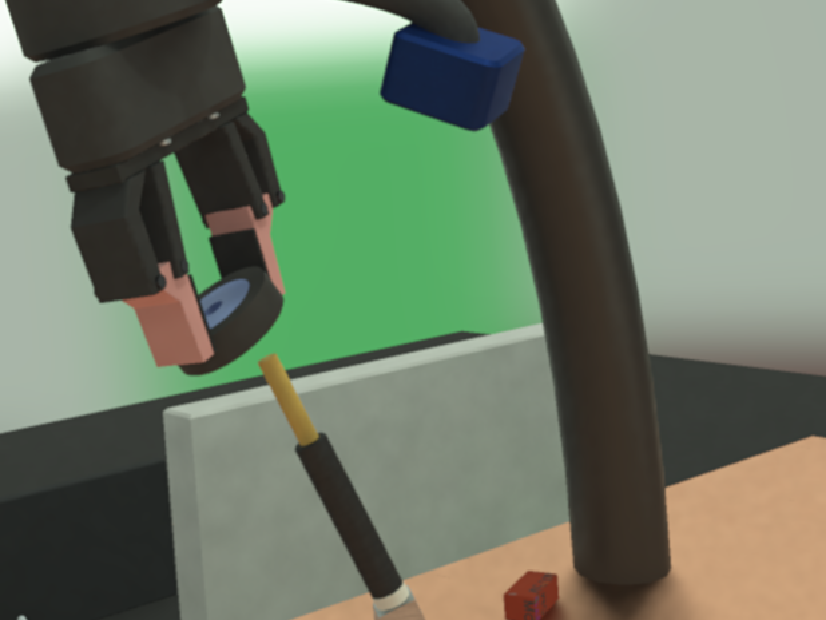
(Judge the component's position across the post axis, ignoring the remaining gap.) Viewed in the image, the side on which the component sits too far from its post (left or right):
Left

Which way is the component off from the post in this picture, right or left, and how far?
Left, 7 mm

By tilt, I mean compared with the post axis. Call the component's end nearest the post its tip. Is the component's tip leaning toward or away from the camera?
It's leaning away from the camera.

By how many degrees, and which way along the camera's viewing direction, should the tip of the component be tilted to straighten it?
11° toward the camera

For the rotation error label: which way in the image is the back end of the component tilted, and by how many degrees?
Left, 10°

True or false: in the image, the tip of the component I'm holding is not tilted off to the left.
True

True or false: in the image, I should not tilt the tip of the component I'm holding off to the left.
False

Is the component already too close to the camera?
Yes

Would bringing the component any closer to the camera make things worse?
Yes
